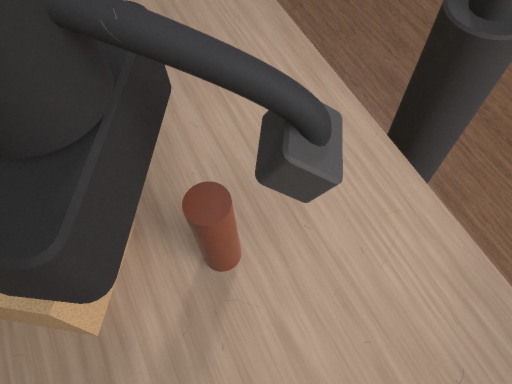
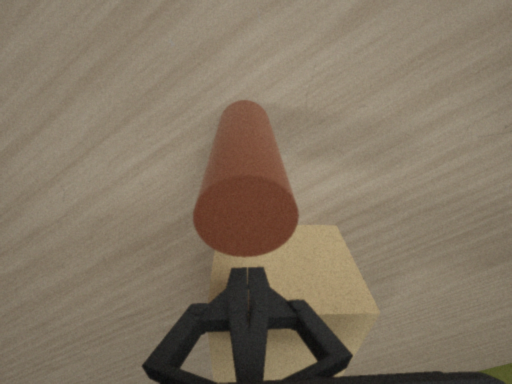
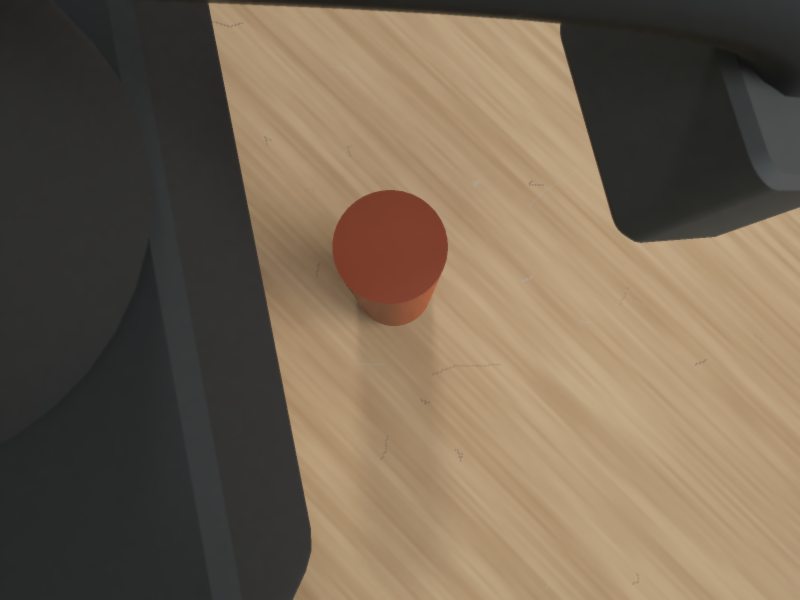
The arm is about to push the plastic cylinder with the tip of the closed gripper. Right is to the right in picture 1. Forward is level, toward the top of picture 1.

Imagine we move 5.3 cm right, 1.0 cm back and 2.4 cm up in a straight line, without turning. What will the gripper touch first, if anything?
The plastic cylinder
